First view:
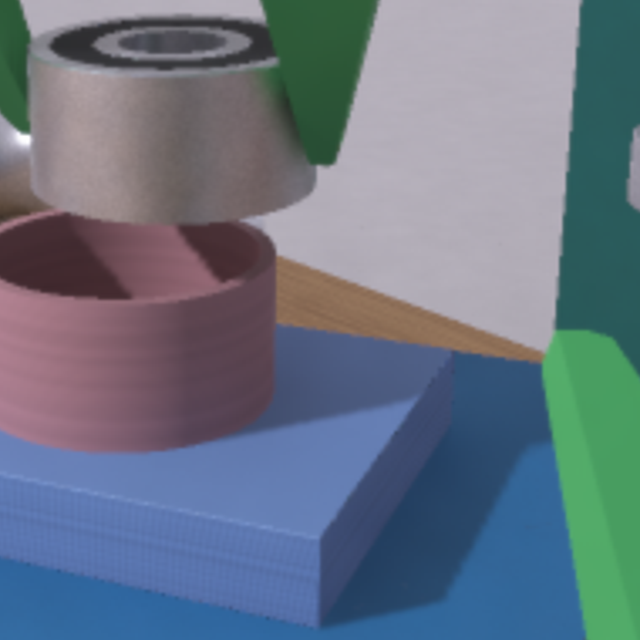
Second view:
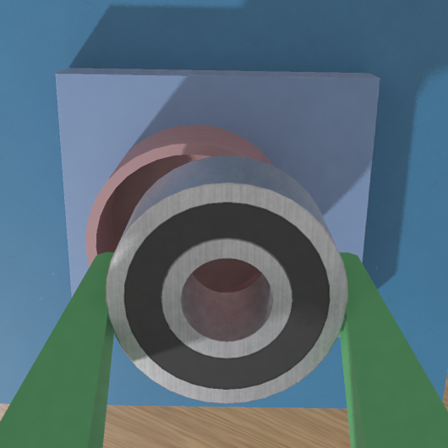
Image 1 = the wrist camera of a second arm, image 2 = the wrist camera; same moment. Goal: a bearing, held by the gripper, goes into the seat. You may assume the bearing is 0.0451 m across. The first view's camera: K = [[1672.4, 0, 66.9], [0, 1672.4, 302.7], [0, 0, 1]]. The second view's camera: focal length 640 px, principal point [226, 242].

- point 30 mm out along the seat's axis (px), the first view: [117, 68]
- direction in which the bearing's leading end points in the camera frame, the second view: [0.00, -0.34, 0.94]
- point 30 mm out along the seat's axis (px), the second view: [183, 303]
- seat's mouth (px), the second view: [191, 248]
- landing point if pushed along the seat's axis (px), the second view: [226, 238]
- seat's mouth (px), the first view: [120, 250]
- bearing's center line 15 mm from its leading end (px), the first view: [172, 88]
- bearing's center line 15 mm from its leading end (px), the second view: [226, 284]

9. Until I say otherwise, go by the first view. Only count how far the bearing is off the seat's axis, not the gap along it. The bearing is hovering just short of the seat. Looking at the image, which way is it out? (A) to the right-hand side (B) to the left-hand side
A

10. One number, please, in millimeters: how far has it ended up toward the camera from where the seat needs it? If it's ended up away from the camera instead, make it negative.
+1.0 mm
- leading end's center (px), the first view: [173, 180]
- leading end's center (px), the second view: [226, 257]

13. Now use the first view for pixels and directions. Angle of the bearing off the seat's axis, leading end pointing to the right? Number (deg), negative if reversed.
0
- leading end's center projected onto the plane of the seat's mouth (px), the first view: [173, 251]
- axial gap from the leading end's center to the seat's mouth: 11.9 mm

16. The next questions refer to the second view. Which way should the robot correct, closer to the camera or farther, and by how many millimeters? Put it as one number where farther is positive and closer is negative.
+3.1 mm

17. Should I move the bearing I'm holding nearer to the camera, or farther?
I should move it farther.

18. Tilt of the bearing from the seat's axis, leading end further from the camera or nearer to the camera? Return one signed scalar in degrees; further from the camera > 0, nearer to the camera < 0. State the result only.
0

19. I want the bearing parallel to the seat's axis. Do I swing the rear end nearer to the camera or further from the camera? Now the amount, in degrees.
0°
